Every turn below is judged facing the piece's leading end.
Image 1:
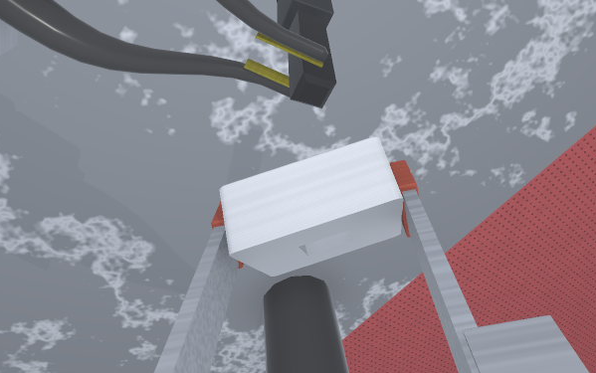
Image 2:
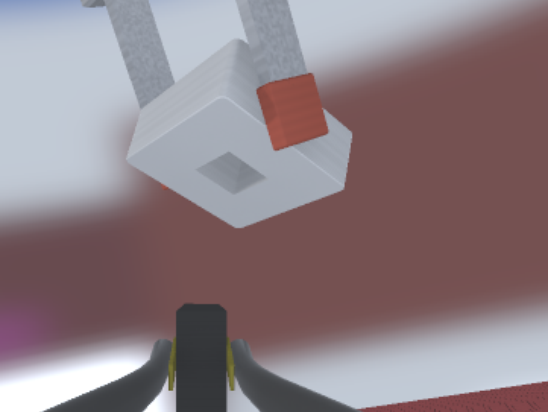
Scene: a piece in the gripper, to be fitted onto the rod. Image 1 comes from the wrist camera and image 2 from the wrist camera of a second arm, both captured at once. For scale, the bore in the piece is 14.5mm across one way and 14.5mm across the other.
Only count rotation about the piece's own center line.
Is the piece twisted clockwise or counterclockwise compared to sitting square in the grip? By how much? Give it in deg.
0°

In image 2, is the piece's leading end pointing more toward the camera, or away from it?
Toward
